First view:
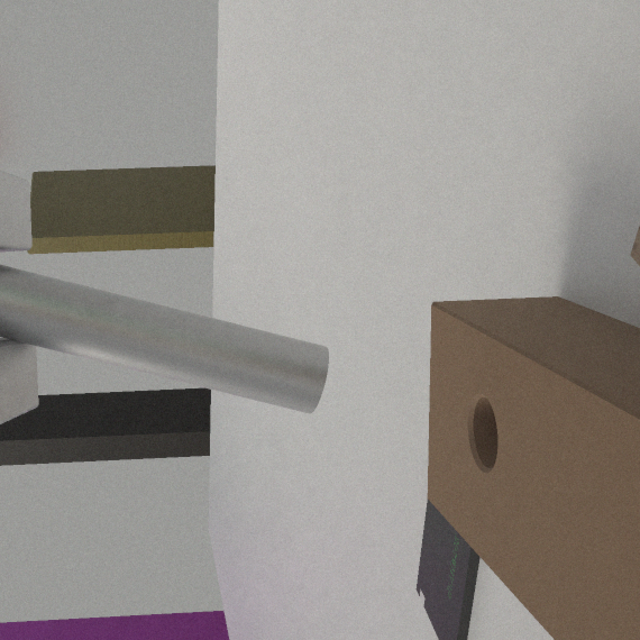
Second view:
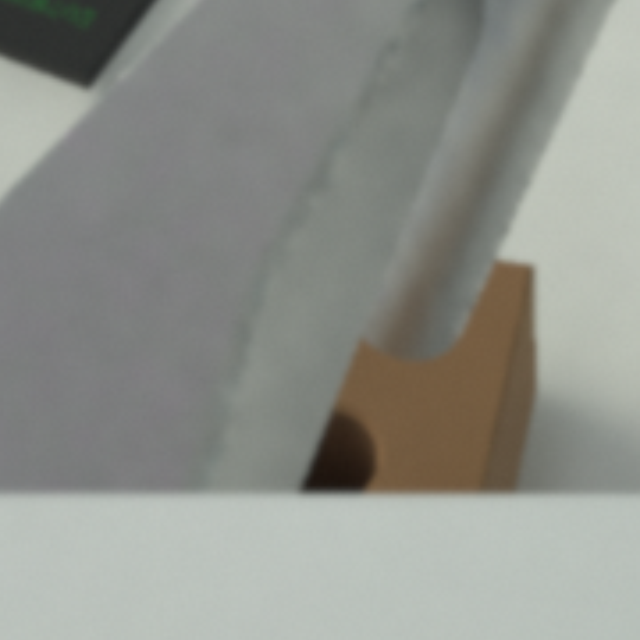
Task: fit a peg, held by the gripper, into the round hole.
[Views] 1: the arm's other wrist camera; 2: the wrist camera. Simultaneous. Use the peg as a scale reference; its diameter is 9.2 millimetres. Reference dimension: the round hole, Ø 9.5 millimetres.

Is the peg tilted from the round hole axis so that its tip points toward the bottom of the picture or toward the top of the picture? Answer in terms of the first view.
Down
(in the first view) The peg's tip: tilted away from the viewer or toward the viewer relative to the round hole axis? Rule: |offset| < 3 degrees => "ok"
ok
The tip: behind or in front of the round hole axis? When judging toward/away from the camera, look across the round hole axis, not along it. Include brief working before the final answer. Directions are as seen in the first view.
The first view: tip at (317, 380), round hole at (482, 432)
The second view: tip at (406, 308), round hole at (319, 457)
Let g be the gap along the axis, d the offset away from the first view's camera, and s the offset downward in the first view
s ≈ -8.0 mm
In the first view it looks 20.1 mm out along the axis: 0.94 g + 0.35 d + 0.01 s = 20.1
In the second view it looks 9.8 mm out along the axis: 0.53 g + 0.85 d + 0.05 s = 9.8
Solving: g = 22.1 mm, d = -1.8 mm
Answer: In front
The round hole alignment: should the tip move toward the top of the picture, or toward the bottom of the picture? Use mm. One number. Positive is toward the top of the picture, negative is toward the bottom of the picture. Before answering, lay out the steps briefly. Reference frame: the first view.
Tip at (317, 380), round hole at (482, 432)
Gap along the axis ≈ 22.3 mm
Pushed straight in, it lands at (482, 372)
Its miss has a component of 60.1 px toward the top of the picture
Scale that way ≈ 7.51 px/mm
Offset = 60.1 / 7.51 = 8.0 mm
Answer: -8.0
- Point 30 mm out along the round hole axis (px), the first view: (260, 443)
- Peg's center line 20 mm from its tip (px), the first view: (171, 343)
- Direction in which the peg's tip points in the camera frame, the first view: [0.97, 0.24, 0.05]
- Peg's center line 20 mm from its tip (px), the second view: (474, 152)
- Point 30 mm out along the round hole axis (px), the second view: (293, 239)
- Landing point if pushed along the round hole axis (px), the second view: (418, 465)
